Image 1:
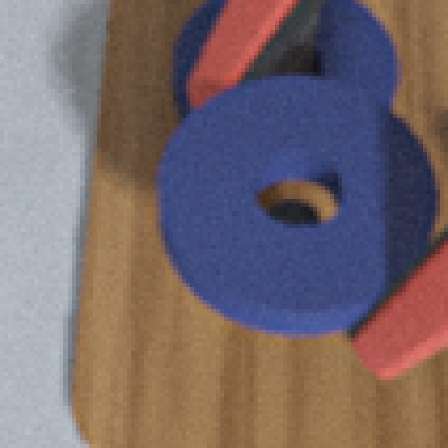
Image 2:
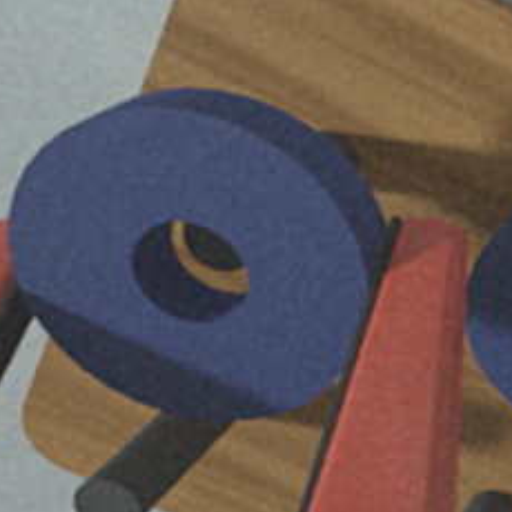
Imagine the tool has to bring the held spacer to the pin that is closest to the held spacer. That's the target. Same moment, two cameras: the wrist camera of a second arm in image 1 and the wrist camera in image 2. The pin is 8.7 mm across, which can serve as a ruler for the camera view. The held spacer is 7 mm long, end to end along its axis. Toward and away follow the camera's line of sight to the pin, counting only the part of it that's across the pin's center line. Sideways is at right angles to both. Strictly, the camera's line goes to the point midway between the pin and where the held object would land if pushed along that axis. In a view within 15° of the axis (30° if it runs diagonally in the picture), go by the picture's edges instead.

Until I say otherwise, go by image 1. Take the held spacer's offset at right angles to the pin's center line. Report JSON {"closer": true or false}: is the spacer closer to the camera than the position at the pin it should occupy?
{"closer": false}
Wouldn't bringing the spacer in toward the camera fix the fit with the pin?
Yes
